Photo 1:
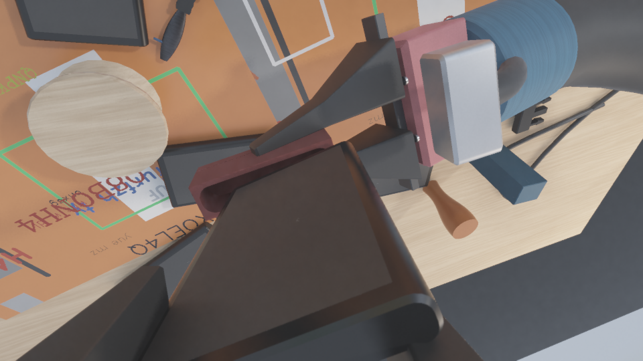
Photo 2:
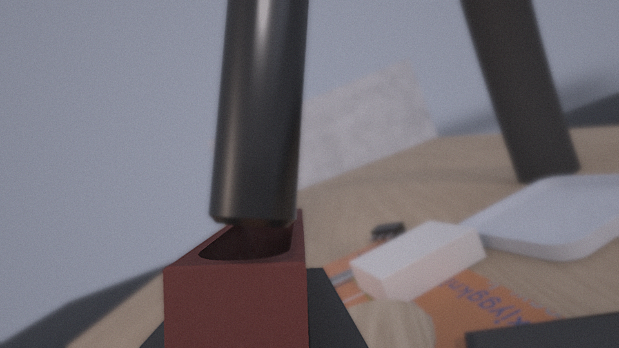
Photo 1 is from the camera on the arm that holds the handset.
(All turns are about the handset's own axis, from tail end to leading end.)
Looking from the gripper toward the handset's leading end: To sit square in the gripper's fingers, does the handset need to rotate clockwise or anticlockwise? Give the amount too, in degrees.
clockwise, 24°
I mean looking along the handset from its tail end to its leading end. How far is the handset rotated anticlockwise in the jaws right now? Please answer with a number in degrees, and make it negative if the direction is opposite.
24
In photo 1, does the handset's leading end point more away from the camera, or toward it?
away
